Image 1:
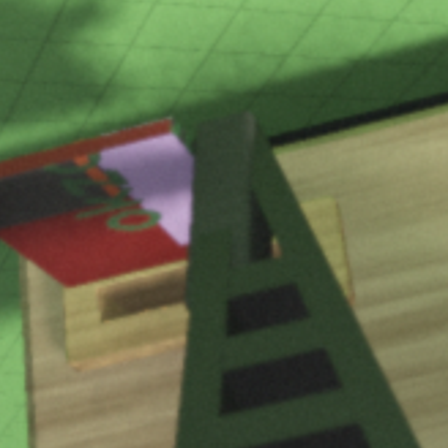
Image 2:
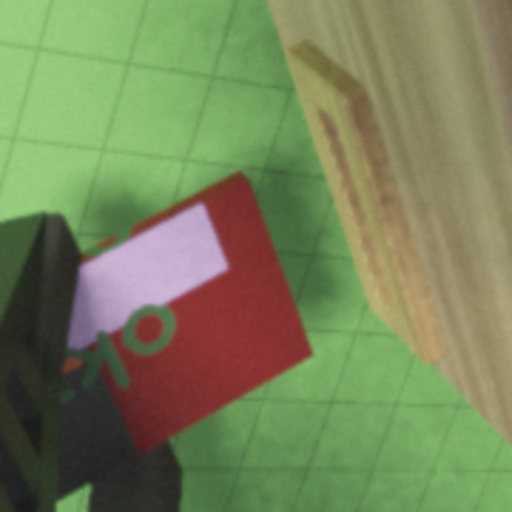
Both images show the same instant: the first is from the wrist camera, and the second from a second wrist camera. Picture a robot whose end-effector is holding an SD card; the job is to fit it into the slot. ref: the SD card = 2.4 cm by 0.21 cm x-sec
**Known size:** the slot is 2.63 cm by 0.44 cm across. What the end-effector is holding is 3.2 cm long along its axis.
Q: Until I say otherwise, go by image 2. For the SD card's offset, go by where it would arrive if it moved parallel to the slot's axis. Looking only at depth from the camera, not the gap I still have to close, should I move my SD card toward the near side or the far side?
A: Toward the near side.
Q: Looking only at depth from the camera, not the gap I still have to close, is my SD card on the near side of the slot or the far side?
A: It's on the far side.
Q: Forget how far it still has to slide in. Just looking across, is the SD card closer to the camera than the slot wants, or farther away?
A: farther away
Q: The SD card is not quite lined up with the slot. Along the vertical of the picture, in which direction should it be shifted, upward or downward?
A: Upward
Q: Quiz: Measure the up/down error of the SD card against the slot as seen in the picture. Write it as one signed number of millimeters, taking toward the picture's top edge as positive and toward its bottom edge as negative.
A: -1 mm
